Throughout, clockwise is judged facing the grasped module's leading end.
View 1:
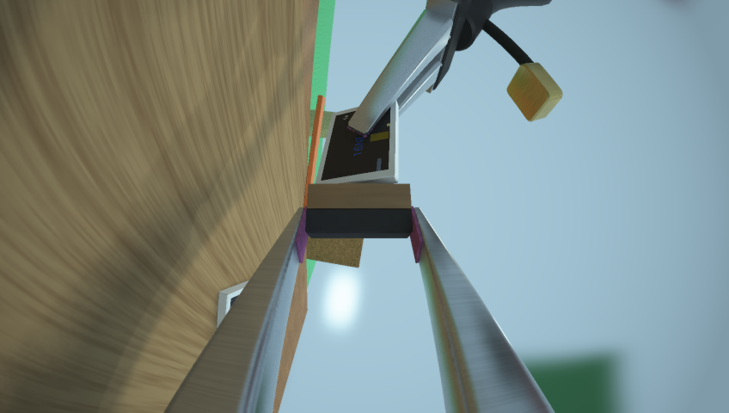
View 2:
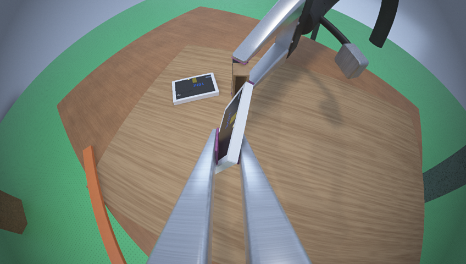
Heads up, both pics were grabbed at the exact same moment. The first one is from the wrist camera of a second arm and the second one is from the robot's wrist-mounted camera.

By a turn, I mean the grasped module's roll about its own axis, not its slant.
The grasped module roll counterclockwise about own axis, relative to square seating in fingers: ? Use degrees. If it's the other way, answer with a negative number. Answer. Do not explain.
22.0
